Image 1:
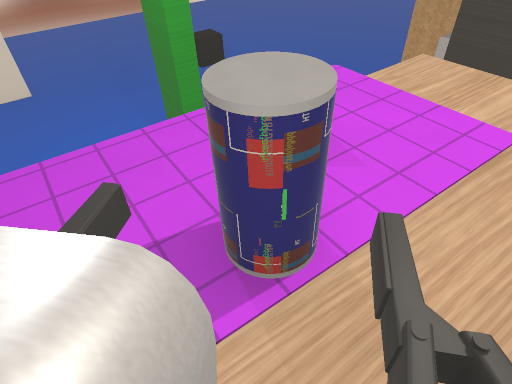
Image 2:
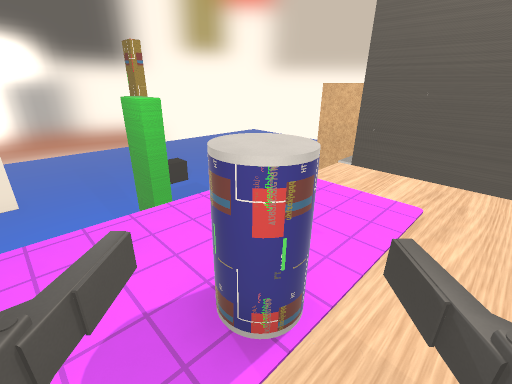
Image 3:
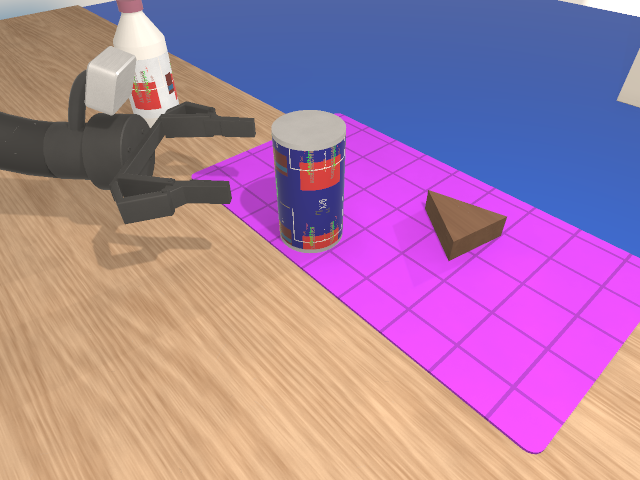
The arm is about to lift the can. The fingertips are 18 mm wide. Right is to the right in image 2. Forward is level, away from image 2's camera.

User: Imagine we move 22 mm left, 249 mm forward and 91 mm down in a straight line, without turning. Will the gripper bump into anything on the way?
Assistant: Yes
